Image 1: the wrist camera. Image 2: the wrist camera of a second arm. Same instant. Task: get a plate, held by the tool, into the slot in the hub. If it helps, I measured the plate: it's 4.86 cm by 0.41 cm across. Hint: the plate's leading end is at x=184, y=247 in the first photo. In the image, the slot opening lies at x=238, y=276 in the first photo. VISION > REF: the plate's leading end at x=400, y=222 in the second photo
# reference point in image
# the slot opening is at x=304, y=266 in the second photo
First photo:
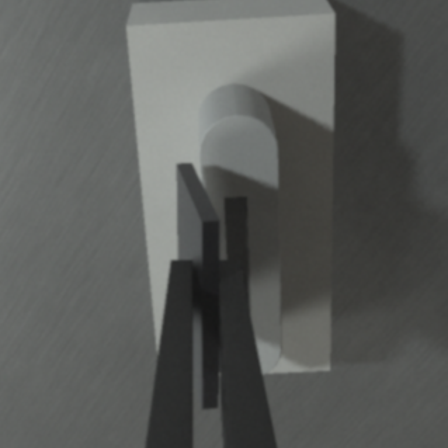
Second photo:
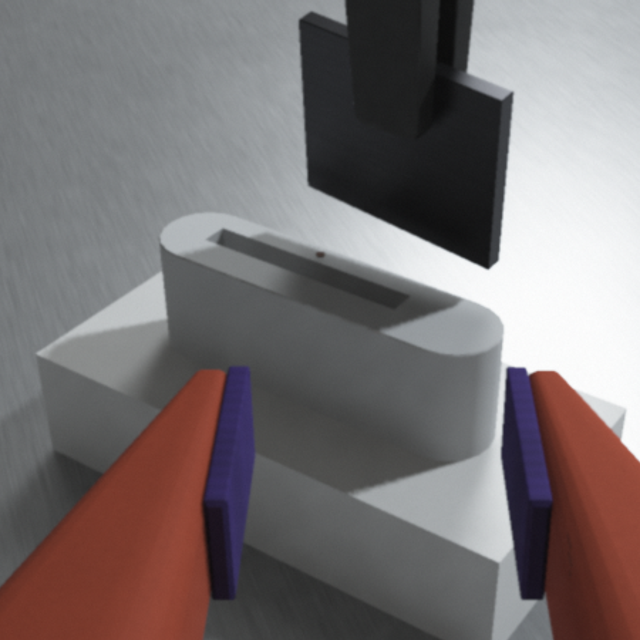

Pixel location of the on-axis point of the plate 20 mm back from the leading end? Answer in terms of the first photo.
x=195, y=278
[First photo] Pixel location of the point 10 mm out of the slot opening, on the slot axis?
x=240, y=294
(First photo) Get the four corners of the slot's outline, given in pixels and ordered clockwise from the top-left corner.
x=223, y=197, x=247, y=196, x=252, y=347, x=231, y=348
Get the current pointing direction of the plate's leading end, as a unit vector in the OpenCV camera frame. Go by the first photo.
[-0.15, -0.36, 0.92]
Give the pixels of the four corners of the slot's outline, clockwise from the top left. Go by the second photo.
x=204, y=239, x=222, y=228, x=410, y=295, x=394, y=309
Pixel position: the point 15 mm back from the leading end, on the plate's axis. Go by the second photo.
x=401, y=166
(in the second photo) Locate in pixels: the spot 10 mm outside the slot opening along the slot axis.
x=303, y=226
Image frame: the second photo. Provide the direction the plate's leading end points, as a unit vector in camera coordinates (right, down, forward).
[0.00, 0.68, 0.74]
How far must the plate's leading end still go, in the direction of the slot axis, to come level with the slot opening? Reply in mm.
9.1 mm
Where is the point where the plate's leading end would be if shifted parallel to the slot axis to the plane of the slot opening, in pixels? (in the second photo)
x=399, y=259
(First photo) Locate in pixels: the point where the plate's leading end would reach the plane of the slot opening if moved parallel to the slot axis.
x=185, y=231
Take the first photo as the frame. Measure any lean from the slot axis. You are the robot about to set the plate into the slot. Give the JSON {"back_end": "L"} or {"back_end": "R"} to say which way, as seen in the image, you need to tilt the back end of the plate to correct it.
{"back_end": "L"}
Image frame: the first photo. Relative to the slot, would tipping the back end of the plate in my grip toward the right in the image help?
No
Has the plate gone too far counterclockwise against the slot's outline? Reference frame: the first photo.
No
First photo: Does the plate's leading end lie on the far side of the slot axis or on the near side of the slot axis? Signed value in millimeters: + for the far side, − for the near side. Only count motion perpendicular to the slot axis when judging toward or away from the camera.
-15.2
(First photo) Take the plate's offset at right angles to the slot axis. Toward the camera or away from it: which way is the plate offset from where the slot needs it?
Toward
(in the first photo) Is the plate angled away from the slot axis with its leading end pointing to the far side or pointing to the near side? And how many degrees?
4.6° to the far side
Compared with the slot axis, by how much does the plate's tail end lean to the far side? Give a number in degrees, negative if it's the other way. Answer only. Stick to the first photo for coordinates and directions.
-4.6
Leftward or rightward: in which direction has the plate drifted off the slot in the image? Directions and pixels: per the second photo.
Rightward
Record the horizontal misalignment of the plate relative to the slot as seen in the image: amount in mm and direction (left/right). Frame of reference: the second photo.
21.0 mm right
